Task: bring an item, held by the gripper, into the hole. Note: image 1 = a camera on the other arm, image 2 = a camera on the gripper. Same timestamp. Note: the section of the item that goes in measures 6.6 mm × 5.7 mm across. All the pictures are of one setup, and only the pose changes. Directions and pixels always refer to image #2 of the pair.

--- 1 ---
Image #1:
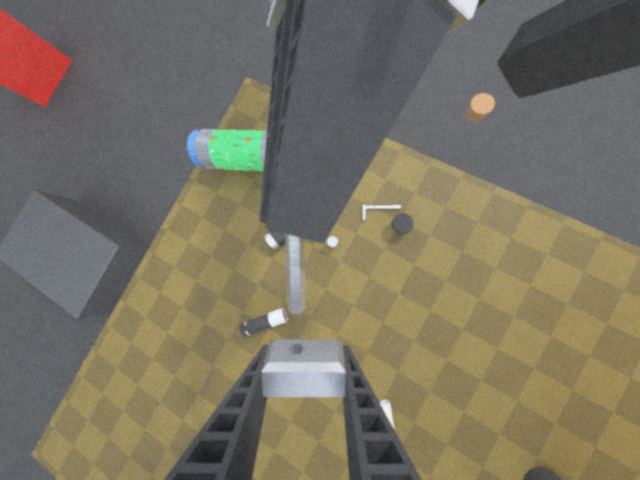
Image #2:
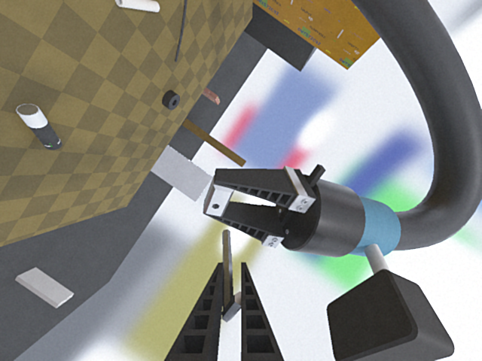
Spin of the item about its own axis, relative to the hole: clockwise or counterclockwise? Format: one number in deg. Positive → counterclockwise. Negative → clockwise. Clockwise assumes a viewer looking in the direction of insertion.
1
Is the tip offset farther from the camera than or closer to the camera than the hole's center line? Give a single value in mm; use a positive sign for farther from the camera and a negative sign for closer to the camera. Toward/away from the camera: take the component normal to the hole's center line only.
1
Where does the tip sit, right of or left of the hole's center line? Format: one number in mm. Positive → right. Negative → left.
9
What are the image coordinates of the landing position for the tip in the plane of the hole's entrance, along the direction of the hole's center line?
x=225, y=207

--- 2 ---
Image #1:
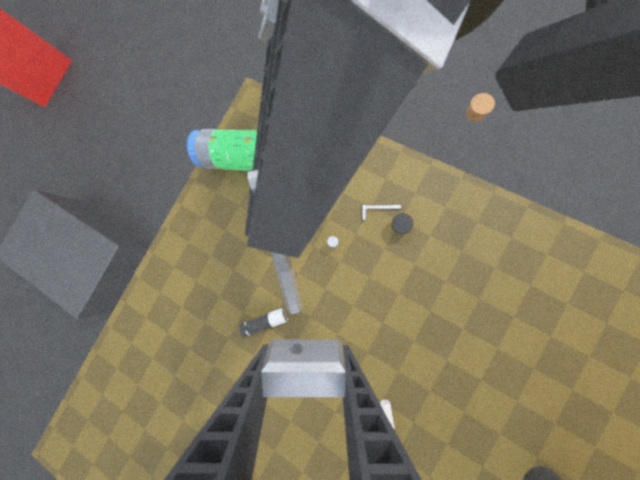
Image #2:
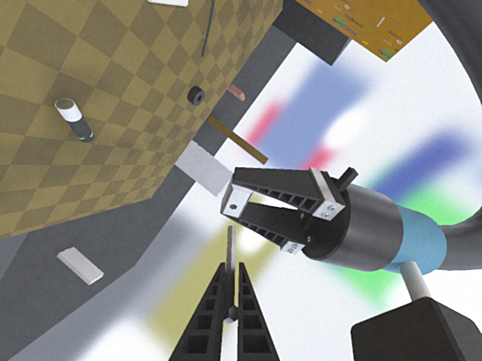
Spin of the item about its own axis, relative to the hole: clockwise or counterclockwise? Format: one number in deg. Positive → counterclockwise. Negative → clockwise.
8
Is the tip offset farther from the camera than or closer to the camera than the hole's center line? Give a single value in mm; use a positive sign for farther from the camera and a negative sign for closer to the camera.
0
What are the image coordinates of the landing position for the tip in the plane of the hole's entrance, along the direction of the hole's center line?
x=233, y=207

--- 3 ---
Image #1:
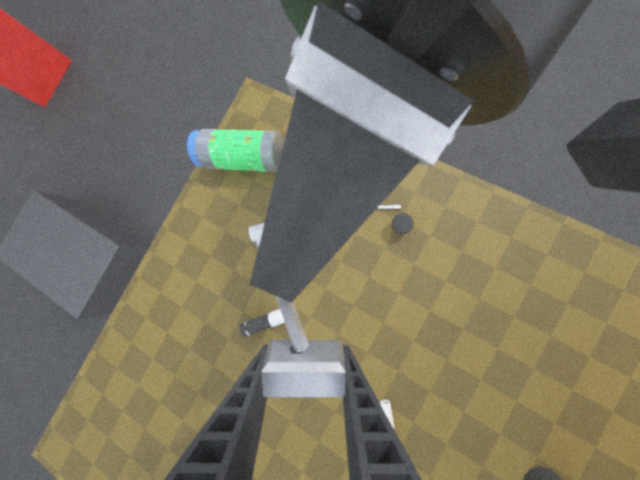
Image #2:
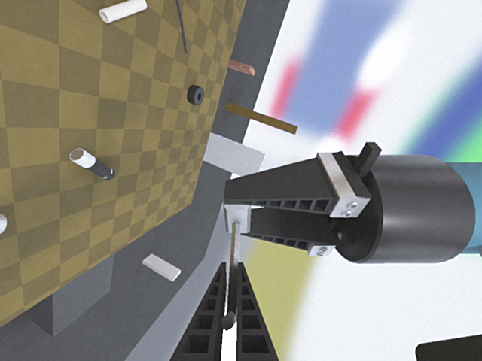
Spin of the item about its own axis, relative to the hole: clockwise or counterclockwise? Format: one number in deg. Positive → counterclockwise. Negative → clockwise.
3
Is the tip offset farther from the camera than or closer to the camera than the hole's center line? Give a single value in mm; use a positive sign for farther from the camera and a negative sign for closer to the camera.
-2
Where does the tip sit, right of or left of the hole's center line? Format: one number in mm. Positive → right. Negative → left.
0
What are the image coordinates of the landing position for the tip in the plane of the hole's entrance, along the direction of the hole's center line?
x=236, y=223

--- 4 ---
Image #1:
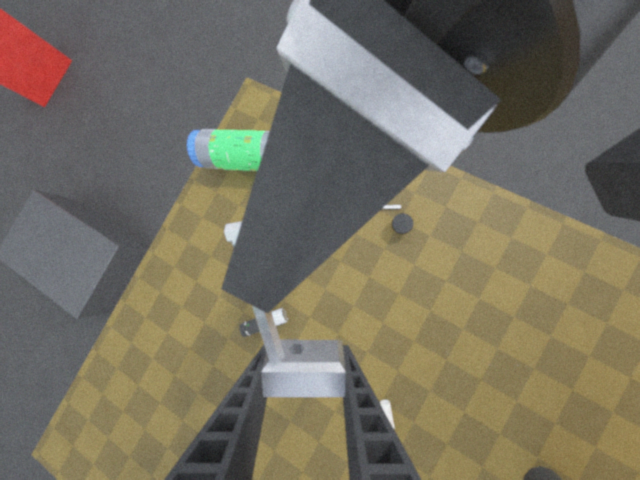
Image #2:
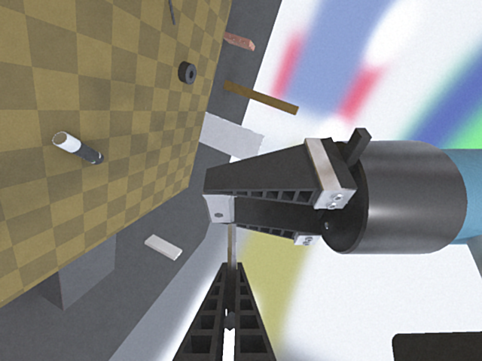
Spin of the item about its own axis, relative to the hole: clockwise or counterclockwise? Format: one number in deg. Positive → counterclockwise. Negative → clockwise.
0
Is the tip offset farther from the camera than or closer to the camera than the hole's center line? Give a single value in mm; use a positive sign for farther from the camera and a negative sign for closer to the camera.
6
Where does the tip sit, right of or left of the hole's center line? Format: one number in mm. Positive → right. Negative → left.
10
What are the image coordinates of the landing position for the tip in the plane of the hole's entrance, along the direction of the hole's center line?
x=232, y=220
